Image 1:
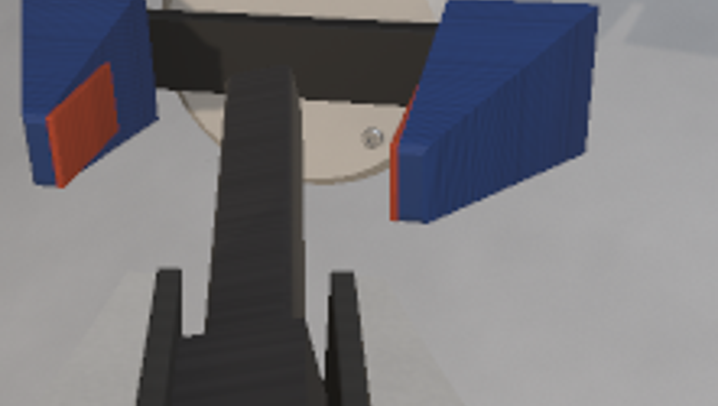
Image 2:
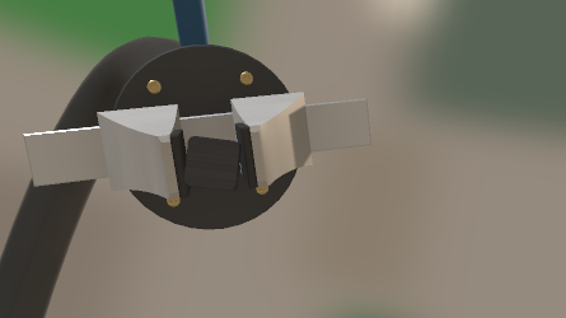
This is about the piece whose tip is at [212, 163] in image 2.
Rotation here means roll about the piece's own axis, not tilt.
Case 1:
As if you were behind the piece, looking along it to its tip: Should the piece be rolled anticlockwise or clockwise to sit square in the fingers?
clockwise
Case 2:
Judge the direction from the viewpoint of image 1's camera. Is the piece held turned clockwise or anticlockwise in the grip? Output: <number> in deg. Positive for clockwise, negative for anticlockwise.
-14
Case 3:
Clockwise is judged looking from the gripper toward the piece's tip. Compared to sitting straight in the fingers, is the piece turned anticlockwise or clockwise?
anticlockwise
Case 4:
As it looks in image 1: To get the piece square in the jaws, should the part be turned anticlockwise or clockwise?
clockwise
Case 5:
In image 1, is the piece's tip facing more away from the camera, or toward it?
away
